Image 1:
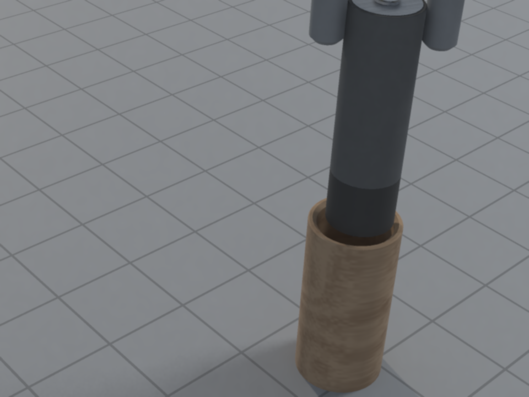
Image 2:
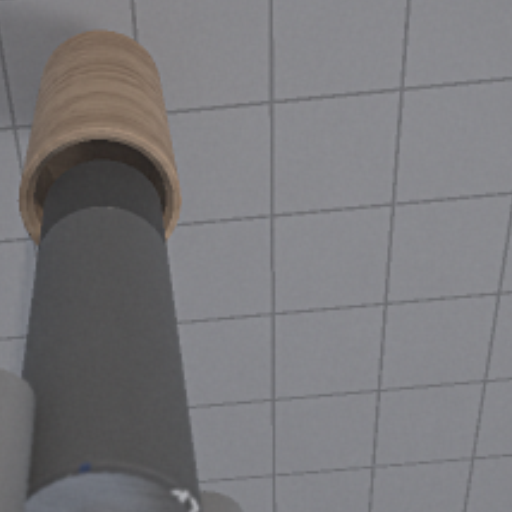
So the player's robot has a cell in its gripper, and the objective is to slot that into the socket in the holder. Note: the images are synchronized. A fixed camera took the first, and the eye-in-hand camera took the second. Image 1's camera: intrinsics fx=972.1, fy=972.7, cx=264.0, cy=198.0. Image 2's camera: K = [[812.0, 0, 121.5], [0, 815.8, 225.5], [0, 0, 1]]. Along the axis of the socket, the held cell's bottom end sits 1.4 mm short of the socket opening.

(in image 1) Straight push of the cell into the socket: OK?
Not yet. Move the cell 0.0010 m to the left. Then push it straight in.
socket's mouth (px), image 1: (355, 220)
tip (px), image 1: (359, 217)
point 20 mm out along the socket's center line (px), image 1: (362, 164)
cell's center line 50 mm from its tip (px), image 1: (378, 69)
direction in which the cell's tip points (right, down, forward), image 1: [-0.05, 0.83, 0.56]
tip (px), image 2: (102, 212)
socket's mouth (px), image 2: (100, 204)
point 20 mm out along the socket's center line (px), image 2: (99, 263)
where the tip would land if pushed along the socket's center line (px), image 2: (102, 209)
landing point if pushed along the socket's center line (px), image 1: (359, 221)
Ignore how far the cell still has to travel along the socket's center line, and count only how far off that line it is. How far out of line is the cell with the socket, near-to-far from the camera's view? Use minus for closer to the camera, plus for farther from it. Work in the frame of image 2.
+1.0 mm
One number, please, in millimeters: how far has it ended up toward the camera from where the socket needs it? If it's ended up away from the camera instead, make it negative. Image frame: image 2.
-1.0 mm
